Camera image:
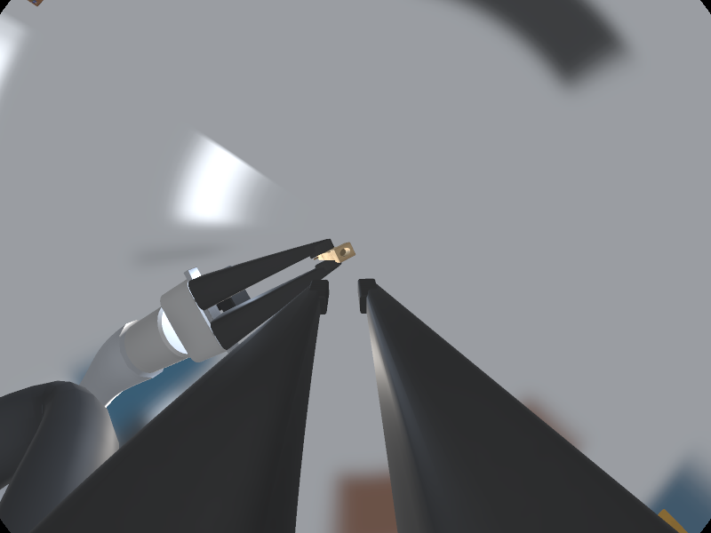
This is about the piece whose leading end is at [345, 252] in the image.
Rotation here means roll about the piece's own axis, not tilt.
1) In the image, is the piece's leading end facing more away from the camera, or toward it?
Toward
